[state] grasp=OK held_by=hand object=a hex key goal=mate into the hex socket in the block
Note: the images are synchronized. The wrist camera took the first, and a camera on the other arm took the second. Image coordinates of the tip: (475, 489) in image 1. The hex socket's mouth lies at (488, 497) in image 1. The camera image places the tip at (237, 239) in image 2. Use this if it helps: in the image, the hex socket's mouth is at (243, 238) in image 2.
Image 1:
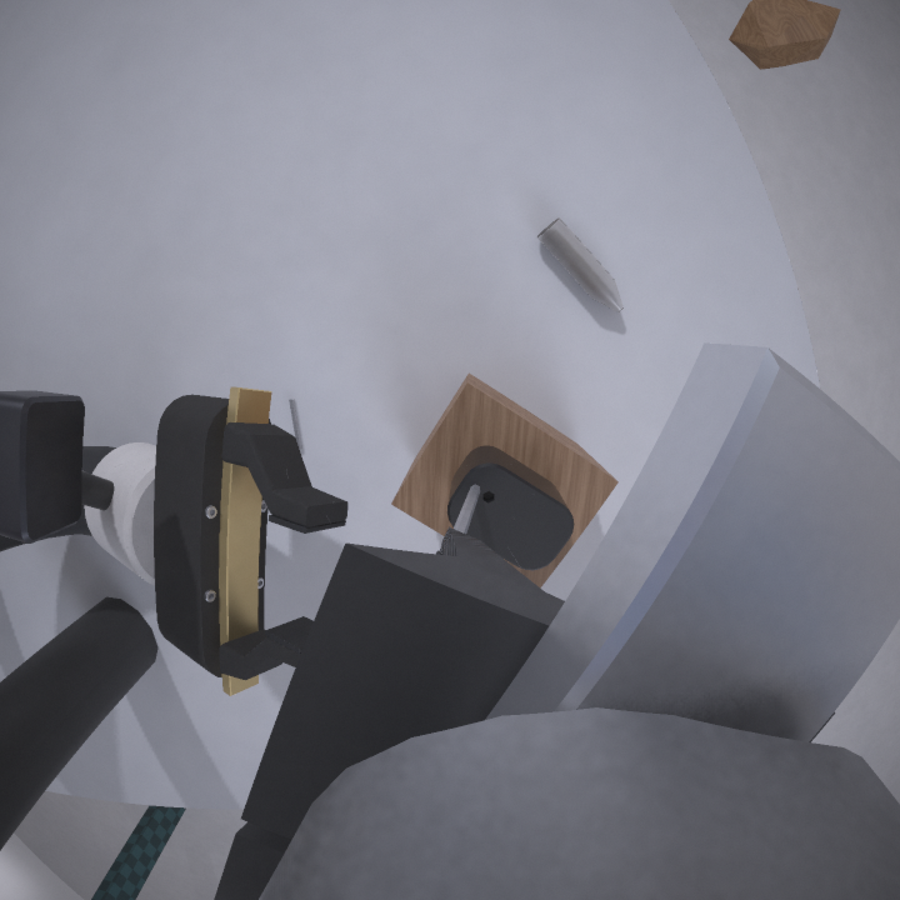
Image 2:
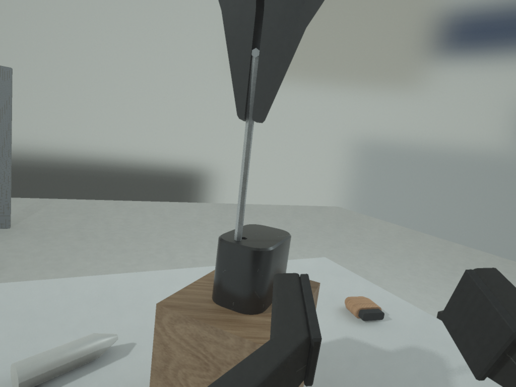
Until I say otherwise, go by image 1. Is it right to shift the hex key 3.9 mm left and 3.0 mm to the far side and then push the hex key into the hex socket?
Not yet. That move goes the wrong way. Swing the hex key's tail end 6° right and 2° to the far side, pivoting on its tip. Roll it 7° clockwise, as seen from its tail end. Shift the hex key 3.9 mm right and 3.0 mm to the far side. Then push it straight in.
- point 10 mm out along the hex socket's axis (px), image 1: (489, 507)
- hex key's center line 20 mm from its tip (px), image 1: (468, 507)
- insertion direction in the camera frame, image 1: [0.03, -0.22, 0.97]
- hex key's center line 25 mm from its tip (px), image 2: (243, 183)
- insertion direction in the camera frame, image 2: [-0.12, 0.98, 0.14]
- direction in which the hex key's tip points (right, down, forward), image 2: [-0.11, 0.96, 0.24]
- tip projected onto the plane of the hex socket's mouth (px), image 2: (237, 240)
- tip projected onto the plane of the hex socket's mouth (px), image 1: (475, 488)
